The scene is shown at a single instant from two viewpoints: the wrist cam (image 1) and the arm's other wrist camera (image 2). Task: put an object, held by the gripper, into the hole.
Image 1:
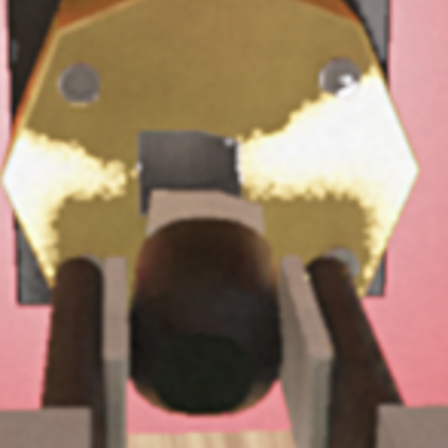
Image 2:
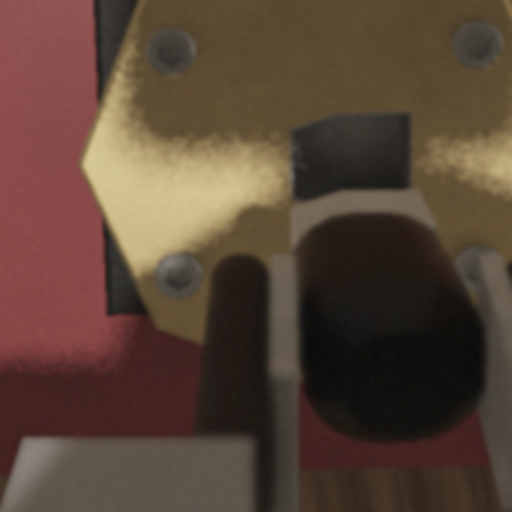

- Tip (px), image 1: (206, 234)
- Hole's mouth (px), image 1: (190, 172)
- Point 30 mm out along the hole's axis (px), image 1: (200, 231)
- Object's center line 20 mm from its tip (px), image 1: (205, 289)
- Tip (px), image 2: (353, 242)
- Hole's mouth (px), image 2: (351, 163)
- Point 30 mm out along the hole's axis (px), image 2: (360, 234)
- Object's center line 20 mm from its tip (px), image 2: (373, 296)
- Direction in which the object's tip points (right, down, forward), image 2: [-0.06, -0.16, 0.98]
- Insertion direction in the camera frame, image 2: [0.00, -0.20, 0.98]
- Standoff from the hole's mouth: 32.0 mm
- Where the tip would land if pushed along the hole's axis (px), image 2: (345, 165)
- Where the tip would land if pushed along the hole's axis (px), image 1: (195, 170)
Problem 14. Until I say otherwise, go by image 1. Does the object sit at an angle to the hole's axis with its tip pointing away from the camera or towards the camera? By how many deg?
Towards, 1 deg
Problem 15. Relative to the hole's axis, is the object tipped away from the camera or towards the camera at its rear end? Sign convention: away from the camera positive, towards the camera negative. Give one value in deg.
+1
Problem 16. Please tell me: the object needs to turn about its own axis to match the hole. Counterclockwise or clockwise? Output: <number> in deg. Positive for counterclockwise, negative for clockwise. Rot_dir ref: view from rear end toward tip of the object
+1
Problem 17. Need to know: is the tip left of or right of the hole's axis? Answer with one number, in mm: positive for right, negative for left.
+0.8
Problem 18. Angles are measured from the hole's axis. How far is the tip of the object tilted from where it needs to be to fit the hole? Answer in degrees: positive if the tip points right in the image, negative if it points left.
+4°
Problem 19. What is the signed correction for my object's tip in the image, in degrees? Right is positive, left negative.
-4°
